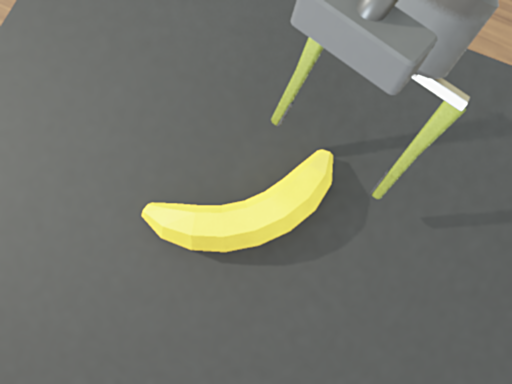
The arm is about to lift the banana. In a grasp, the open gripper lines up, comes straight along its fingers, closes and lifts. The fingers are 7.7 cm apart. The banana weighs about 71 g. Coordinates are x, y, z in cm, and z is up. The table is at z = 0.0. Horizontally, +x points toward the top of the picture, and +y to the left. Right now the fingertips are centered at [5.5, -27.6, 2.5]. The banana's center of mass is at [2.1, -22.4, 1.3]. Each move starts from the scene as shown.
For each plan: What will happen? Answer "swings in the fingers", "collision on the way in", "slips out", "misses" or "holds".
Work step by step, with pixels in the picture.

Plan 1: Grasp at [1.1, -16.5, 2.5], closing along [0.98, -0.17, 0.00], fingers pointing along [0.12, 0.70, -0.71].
Open fingertips: [146, 280] and [171, 168]
Their height above the table: 2.5 cm
Way in: clear.
Between the pads: nothing. They close 0.2 cm to the side of it.
Answer: misses

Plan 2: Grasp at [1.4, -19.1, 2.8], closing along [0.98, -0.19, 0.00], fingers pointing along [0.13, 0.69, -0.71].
Open fingertips: [186, 275] and [211, 163]
Their height above the table: 2.8 cm
Way in: clear.
The fingers overlap it by 0.1 cm from their tips.
They meet a corner or a slope.
That's too steep for friction to hold.
Answer: slips out

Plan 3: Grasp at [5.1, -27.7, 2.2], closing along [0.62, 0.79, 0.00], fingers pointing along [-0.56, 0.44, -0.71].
Open fingertips: [281, 134] and [372, 200]
Their height above the table: 2.2 cm
Way in: clear.
Between the pads: nothing. They close 0.3 cm short of it.
Answer: misses

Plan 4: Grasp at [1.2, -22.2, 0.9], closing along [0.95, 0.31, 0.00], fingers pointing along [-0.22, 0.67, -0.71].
Open fingertips: [229, 175] and [262, 279]
Their height above the table: 0.9 cm
Way in: clear.
The fingers overlap it by 2.9 cm from their tips.
Width at the pads: 3.1 cm
Once gripped, the pads press on it about 5° from head-on.
Weight: about 71 g
Center of mass: [248, 212]
The pads can hold that.
Answer: holds

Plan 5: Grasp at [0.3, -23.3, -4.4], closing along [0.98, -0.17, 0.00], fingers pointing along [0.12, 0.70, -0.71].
Open fingertips: [253, 299] and [269, 203]
Their height above the table: -4.4 cm
Way in: a finger hits the table at [319, 309].
Answer: collision on the way in
